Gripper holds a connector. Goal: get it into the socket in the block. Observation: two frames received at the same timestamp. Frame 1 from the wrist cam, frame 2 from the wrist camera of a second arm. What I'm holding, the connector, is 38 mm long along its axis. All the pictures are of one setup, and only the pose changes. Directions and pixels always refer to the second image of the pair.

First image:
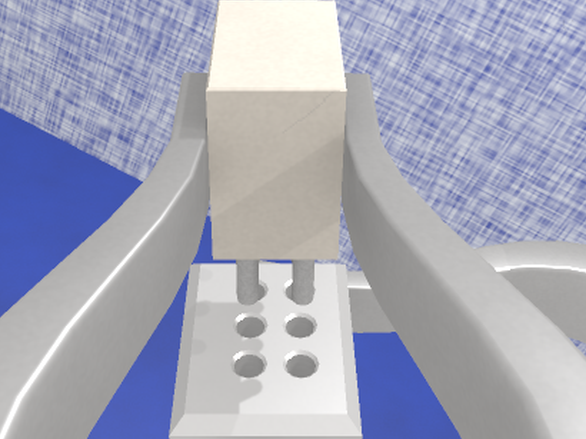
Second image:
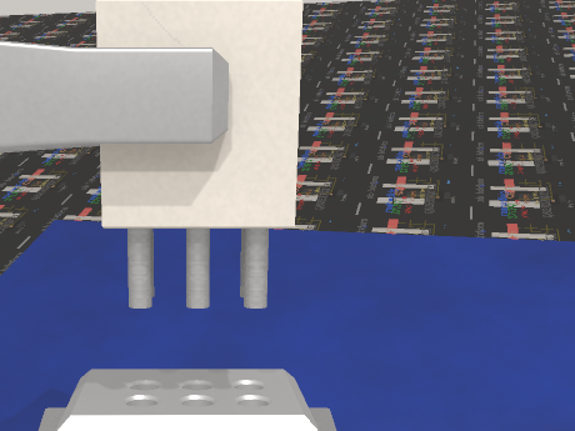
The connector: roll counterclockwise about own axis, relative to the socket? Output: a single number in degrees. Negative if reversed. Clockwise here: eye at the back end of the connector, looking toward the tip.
0
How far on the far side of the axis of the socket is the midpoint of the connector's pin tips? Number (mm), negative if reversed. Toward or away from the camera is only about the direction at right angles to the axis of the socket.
0
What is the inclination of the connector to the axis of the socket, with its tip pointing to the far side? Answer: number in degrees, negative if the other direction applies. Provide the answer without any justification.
0
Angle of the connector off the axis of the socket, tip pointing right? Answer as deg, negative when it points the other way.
0
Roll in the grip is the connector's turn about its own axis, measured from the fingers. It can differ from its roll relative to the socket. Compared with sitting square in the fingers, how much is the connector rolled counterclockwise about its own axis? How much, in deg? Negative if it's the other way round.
0
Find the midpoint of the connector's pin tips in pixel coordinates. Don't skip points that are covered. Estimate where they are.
(197,301)

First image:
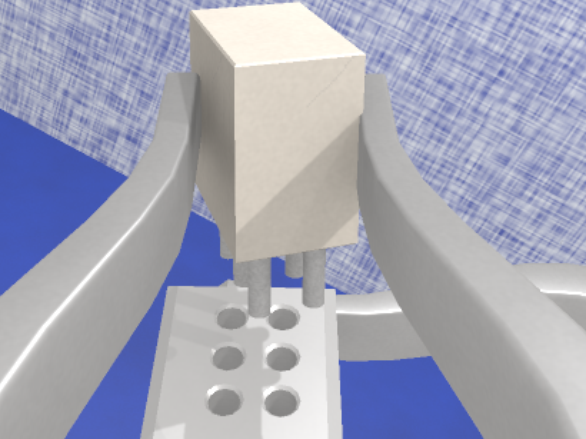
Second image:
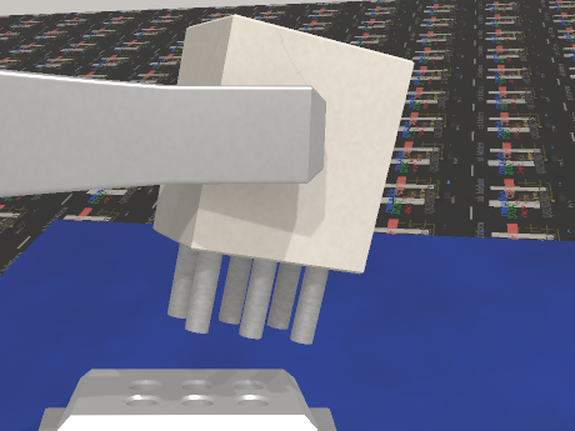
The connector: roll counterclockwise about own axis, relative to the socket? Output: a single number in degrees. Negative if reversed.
19
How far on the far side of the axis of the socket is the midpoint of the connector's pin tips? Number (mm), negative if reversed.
-2
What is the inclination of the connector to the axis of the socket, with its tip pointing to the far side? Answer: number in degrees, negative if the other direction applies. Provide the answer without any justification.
0
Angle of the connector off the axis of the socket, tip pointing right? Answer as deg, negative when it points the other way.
-10
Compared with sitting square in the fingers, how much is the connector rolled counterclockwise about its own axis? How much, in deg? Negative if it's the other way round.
18
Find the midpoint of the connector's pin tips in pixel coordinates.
(239,328)

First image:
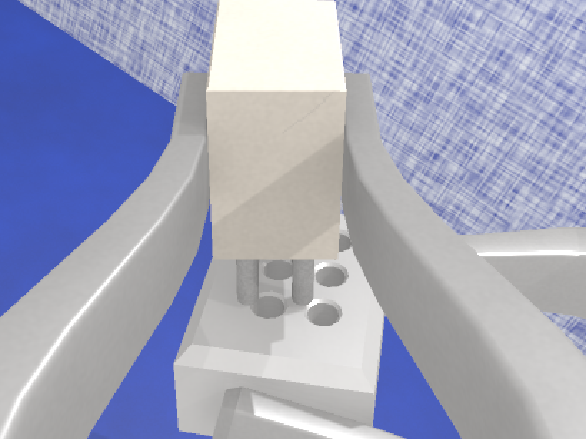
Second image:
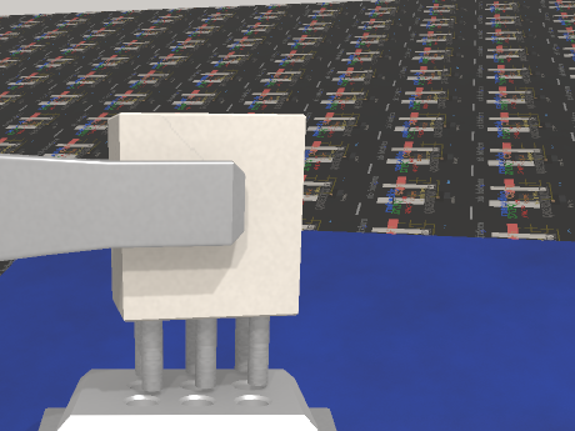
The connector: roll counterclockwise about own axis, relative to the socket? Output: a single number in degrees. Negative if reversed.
10
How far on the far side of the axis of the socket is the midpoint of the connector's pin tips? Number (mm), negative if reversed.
5
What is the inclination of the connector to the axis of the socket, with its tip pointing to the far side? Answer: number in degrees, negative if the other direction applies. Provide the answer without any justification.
0
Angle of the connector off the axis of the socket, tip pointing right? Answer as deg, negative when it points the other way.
0
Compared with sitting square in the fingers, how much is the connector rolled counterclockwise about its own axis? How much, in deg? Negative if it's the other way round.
0
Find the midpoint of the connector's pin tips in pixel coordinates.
(200,378)

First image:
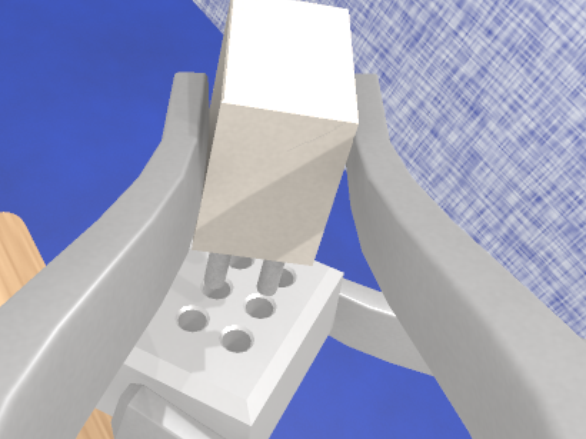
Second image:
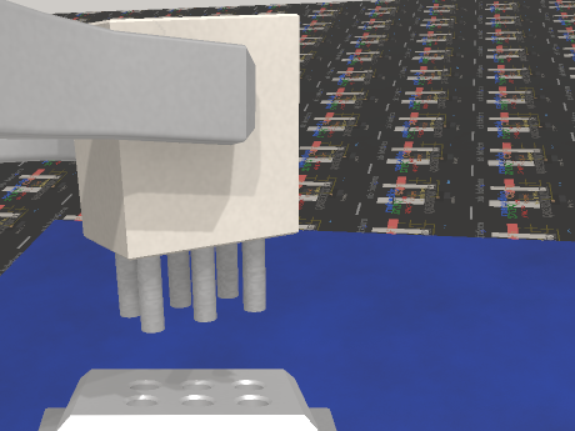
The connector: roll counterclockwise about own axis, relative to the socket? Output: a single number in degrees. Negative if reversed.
26
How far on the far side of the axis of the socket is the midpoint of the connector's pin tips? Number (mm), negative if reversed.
0
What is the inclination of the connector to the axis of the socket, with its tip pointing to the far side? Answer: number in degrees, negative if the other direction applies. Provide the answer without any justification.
6
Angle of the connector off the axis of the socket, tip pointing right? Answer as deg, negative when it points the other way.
3
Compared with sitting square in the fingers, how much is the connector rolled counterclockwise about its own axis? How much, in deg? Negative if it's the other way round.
-1
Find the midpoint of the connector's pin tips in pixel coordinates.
(192,311)

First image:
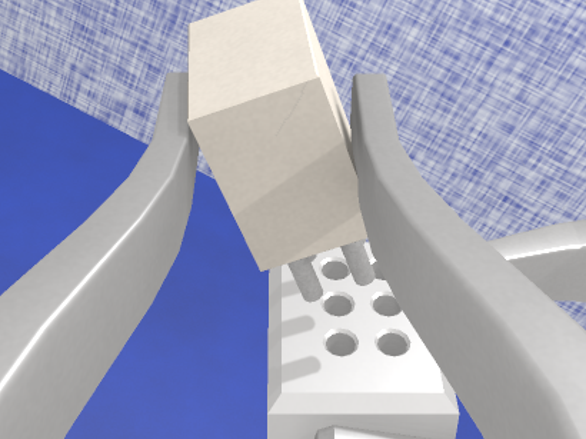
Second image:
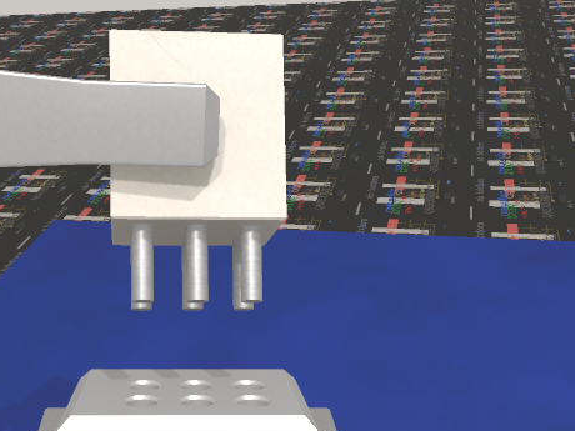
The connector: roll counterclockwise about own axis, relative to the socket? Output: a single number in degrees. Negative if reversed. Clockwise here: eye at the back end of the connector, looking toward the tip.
5
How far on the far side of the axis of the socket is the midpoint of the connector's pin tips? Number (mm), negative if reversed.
5
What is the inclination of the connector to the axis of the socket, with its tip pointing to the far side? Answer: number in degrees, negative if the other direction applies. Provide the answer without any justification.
-19
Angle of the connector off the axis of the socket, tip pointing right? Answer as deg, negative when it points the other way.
1
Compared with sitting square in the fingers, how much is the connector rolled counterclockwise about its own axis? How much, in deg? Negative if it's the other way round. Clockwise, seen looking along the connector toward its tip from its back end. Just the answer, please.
5
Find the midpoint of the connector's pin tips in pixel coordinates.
(195,305)
